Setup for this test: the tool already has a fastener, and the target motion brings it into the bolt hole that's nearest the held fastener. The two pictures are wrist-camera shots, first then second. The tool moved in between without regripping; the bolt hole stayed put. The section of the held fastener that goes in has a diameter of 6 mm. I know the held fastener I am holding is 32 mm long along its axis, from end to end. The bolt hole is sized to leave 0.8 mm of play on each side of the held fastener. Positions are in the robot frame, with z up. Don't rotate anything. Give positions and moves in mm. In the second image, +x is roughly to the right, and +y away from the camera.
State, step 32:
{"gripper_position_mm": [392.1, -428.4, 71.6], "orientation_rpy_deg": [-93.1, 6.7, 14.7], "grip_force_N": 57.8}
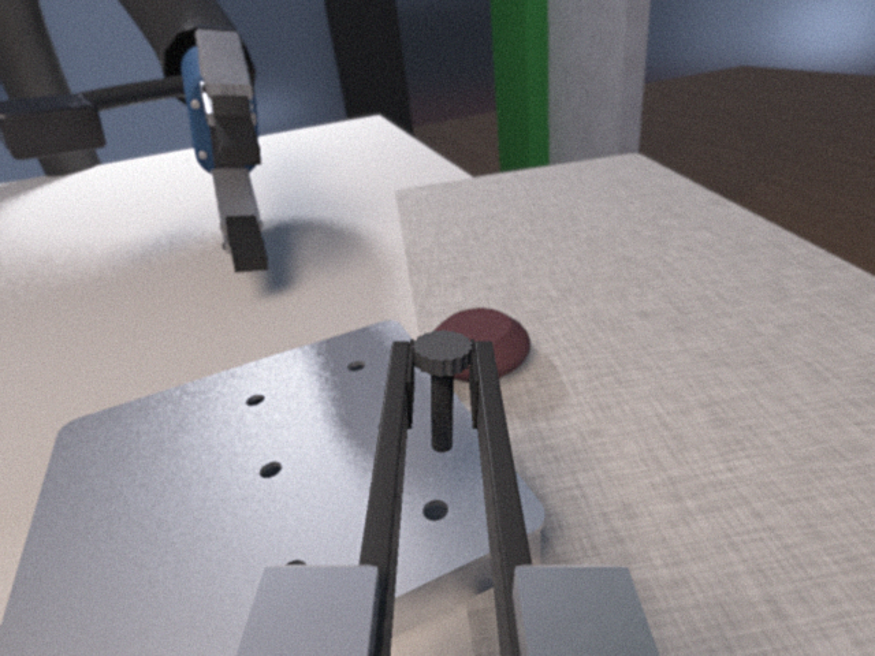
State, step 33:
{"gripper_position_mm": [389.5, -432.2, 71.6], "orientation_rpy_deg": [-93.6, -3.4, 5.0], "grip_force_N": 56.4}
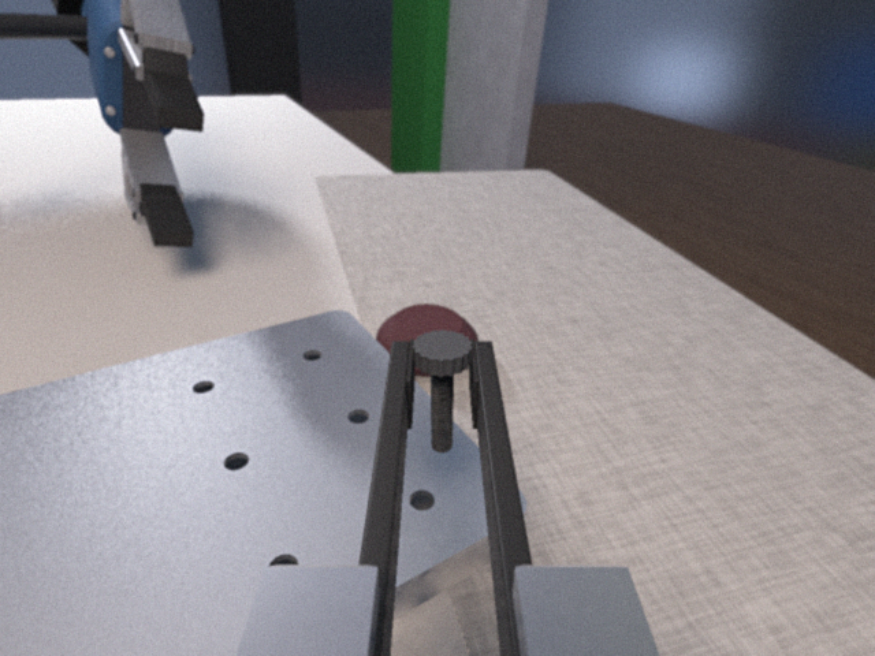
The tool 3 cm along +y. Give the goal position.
[389.5, -402.2, 71.6]
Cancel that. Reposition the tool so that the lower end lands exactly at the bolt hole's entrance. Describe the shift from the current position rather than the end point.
[-4.4, 0.2, -22.7]
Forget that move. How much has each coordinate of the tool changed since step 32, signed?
[-2.6, -3.8, 0.0]
